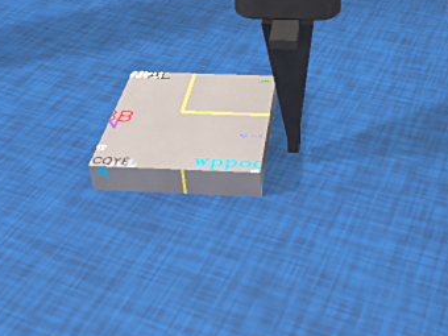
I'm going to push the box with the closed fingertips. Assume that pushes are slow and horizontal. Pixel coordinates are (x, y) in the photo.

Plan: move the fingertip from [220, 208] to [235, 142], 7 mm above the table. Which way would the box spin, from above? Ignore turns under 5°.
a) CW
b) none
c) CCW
c

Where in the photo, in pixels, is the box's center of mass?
[191, 128]

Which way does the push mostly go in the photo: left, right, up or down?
up
